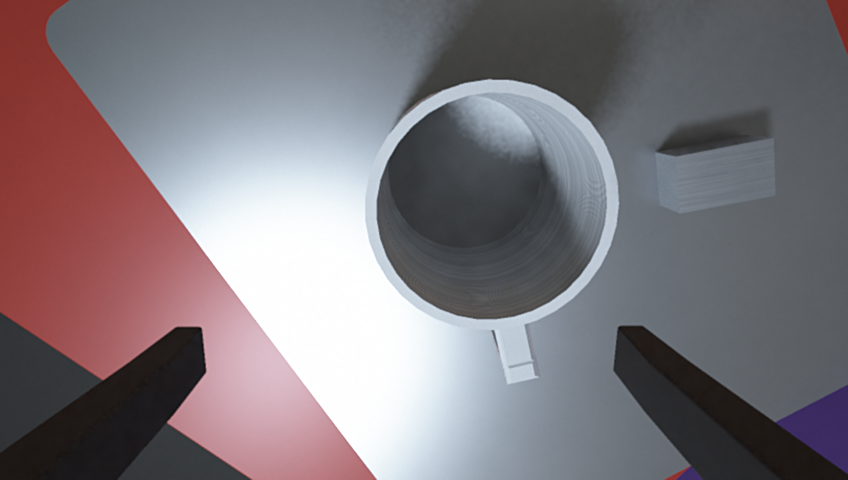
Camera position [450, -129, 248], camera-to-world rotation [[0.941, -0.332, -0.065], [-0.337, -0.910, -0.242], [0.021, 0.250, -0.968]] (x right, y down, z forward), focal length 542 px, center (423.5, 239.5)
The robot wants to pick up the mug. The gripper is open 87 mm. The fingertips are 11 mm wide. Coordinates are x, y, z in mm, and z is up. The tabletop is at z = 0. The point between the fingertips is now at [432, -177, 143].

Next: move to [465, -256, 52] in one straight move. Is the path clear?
Yes.

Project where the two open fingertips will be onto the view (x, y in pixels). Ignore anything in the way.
[446, 392] and [659, 391]

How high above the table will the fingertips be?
52 mm
